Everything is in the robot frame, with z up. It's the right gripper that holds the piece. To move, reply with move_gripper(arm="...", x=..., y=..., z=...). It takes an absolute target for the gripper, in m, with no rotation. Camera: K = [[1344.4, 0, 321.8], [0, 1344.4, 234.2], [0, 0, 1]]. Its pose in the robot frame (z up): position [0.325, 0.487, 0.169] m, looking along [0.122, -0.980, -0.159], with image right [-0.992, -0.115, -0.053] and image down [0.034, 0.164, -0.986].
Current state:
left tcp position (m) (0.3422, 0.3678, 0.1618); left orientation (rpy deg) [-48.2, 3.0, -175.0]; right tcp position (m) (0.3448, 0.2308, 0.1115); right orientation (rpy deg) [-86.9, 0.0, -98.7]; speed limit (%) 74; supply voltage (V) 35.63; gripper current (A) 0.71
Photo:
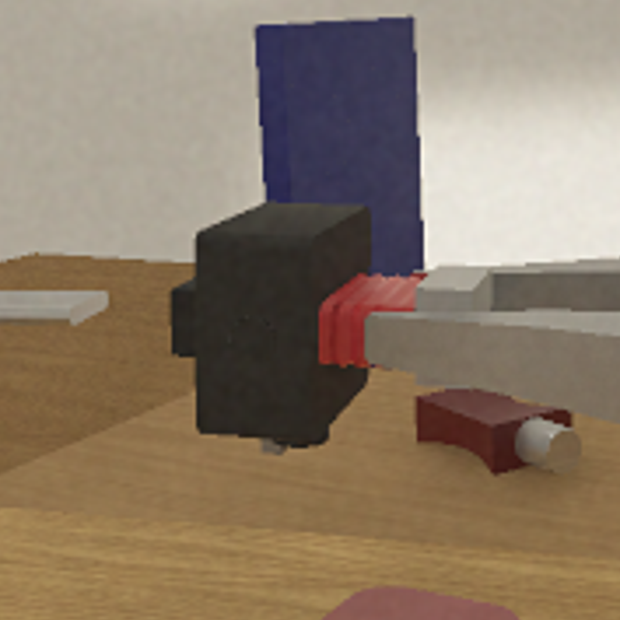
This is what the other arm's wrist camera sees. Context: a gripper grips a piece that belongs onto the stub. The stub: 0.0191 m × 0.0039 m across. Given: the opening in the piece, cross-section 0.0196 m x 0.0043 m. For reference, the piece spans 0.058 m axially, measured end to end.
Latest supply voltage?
35.63 V
